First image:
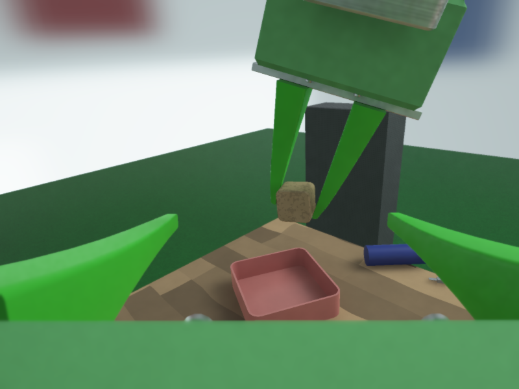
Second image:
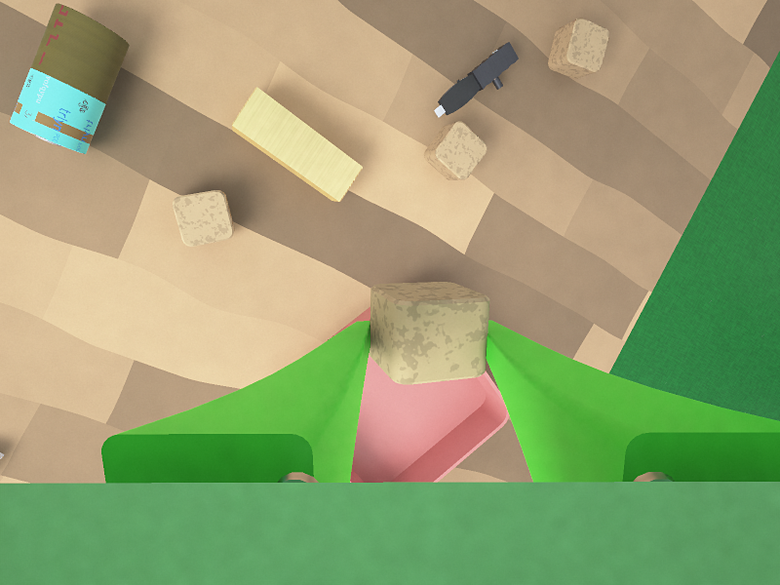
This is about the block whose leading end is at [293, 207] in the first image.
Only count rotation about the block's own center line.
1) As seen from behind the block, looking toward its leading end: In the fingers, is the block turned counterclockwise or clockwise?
Clockwise
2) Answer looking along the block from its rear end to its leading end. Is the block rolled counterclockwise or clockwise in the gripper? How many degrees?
Clockwise, 19.9°
